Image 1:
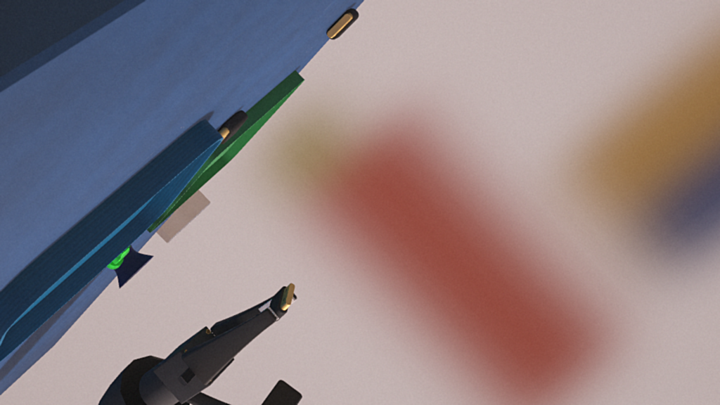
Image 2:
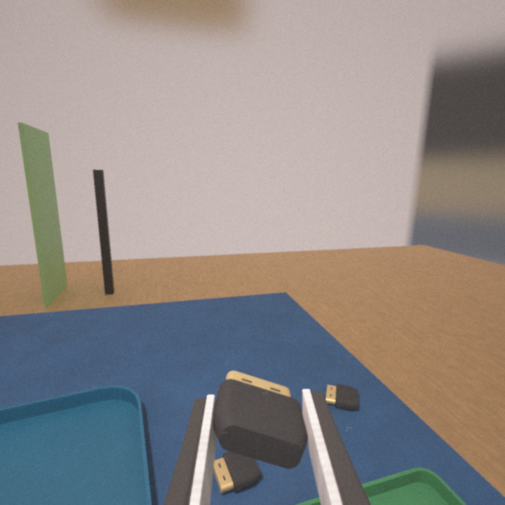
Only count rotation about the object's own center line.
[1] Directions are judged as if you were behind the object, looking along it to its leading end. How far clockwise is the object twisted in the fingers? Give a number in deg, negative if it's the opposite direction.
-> 22
